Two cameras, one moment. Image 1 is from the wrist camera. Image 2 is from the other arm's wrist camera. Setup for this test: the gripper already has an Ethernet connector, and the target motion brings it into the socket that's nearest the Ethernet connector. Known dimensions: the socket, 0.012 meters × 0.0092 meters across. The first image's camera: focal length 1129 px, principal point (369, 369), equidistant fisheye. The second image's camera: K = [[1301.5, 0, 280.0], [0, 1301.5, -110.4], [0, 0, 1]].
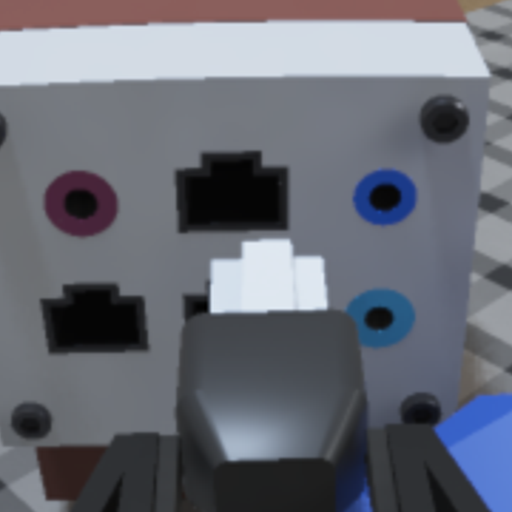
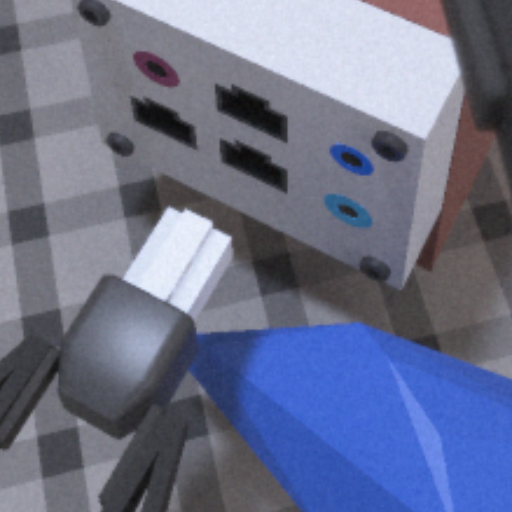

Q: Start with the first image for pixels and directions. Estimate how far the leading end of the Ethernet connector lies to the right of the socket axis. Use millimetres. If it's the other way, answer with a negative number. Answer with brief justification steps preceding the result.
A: Tip at (267, 283), socket at (232, 199)
Gap along the axis ≈ 24.3 mm
Pushed straight in, it lands at (265, 178)
Its miss has a component of 32.9 px right
Scale that way ≈ 7.91 px/mm
Offset = 32.9 / 7.91 = 4.2 mm
Final answer: 4.2

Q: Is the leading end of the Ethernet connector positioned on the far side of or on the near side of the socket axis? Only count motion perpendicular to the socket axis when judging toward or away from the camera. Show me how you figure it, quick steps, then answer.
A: The first image: tip at (267, 283), socket at (232, 199)
The second image: tip at (201, 230), socket at (251, 113)
Let g be the gap along the axis, d the offset away from the first image's camera, and s the offset to the right in the first image
s ≈ 4.2 mm
In the first image it looks 8.9 mm out along the axis: 0.48 g + 0.88 d - 0.03 s = 8.9
In the second image it looks 20.1 mm out along the axis: 0.9 g + 0.42 d - 0.12 s = 20.1
Solving: g = 24.3 mm, d = -3.0 mm
Final answer: near side

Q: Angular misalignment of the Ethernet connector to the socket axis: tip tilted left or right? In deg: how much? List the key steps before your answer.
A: Tip at (267, 283)
30 mm back along its center line: (274, 473)
If it were straight, that would be at (273, 473)
The difference has a component of 0.8 px right
At about 11.56 px/mm, that's 0.8 / 11.56 = 0.1 mm
Its rear end leans asin(0.1 / 30) = 0° that way
Final answer: 0°

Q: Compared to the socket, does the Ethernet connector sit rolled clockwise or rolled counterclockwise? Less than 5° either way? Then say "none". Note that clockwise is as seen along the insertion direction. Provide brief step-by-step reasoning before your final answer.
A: Across its tip, its midline runs from (213, 285) to (321, 282)
Matched to the socket, that would run from (213, 284) to (321, 282)
So it's rolled about 1° counterclockwise
Final answer: none
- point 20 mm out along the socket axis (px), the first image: (230, 285)
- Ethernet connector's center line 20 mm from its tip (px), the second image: (135, 338)
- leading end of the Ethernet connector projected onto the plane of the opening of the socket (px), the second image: (272, 114)
